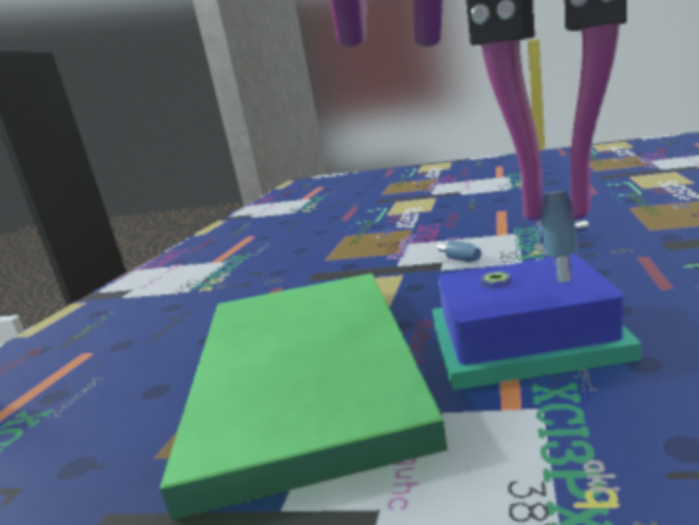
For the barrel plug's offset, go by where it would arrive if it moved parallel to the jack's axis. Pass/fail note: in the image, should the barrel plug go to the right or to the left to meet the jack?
To the left

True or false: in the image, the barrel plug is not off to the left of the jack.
True

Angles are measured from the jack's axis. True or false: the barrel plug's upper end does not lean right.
true

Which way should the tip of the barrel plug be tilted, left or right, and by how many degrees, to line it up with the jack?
Left, 3 degrees

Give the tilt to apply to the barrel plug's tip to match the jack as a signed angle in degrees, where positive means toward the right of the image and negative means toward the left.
-3°

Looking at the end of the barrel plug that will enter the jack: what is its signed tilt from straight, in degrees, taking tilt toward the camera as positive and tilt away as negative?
9°

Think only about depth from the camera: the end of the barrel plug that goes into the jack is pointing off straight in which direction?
Toward the camera

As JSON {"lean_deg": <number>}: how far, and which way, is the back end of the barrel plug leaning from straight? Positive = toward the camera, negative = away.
{"lean_deg": -9}

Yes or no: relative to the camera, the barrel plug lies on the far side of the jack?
No

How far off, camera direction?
19.7 mm too close to the camera.

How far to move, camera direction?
19.7 mm away from the camera.
